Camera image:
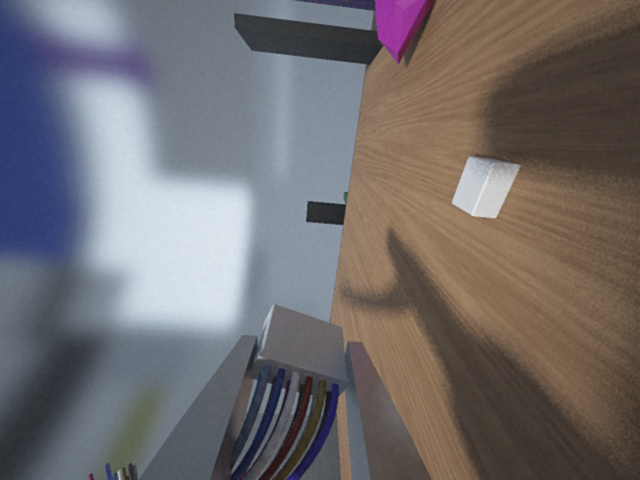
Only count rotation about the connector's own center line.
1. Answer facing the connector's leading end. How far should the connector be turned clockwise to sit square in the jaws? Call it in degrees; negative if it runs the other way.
+20
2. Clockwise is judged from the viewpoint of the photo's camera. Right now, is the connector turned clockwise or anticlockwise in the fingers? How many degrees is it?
clockwise, 20°
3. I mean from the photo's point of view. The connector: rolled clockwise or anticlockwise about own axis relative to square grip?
clockwise
